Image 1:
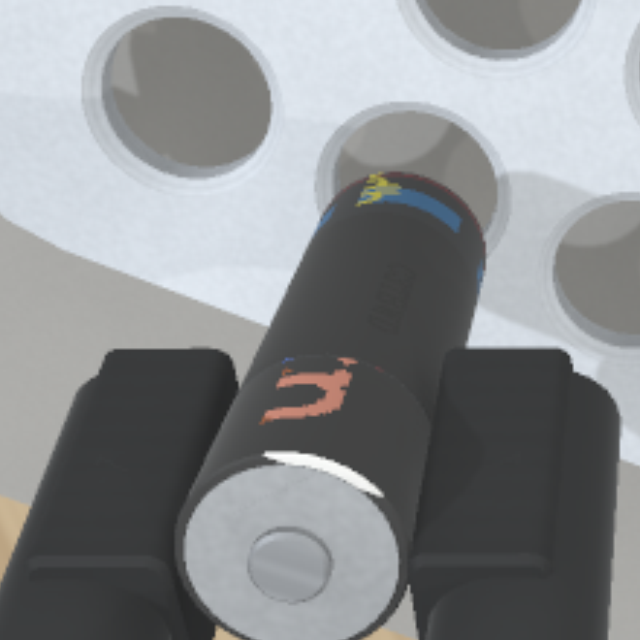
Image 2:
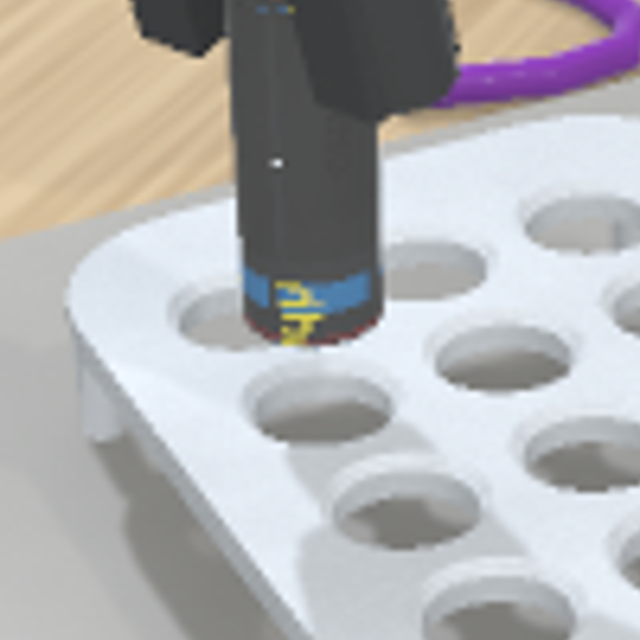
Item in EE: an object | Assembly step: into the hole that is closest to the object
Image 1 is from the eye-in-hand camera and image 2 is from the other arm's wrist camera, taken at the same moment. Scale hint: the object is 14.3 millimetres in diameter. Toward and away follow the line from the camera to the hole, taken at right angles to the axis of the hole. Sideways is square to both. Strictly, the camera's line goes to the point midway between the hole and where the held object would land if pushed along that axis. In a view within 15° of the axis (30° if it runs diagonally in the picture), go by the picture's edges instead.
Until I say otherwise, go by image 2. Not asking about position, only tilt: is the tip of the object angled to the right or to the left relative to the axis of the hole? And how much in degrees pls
1° left
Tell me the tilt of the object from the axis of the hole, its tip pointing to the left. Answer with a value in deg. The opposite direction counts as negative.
1
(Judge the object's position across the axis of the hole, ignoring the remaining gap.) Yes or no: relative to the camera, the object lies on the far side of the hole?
No
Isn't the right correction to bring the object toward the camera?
No
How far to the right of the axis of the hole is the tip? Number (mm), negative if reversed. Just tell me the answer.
-0.2
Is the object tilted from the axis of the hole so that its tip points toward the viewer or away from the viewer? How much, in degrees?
0°
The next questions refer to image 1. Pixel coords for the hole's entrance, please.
[413, 195]
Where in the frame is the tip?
[401, 250]
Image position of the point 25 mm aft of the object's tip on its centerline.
[355, 379]
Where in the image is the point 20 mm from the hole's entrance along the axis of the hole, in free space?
[376, 285]
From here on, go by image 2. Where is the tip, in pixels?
[313, 313]
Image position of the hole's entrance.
[321, 399]
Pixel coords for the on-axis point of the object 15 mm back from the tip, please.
[307, 179]
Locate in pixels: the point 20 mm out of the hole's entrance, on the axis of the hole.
[309, 227]
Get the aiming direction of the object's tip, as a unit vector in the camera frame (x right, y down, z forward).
[0.02, 0.74, 0.67]
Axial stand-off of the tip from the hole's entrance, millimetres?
10.8 mm
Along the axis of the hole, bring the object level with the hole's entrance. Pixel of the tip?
[320, 405]
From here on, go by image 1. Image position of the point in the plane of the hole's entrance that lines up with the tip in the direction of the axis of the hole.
[420, 204]
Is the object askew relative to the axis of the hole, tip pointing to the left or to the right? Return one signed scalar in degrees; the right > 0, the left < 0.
-1
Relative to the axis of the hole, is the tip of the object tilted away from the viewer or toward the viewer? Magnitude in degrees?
1° away
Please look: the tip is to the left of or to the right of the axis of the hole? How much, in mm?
0.9 mm right
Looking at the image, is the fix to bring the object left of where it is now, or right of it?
The fix is to bring it left.
